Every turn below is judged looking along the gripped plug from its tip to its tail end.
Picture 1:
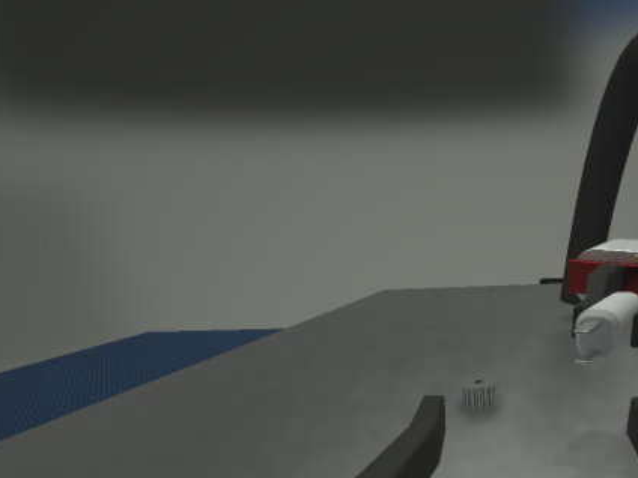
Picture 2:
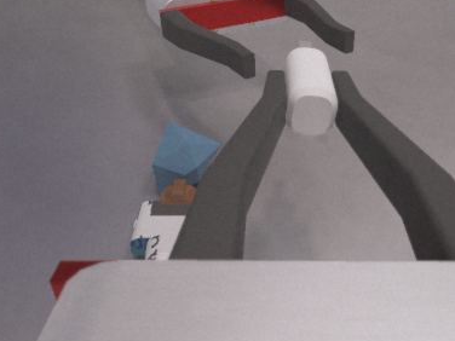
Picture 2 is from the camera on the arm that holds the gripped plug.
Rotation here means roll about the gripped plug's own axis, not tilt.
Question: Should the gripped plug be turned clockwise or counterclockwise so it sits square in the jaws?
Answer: Clockwise
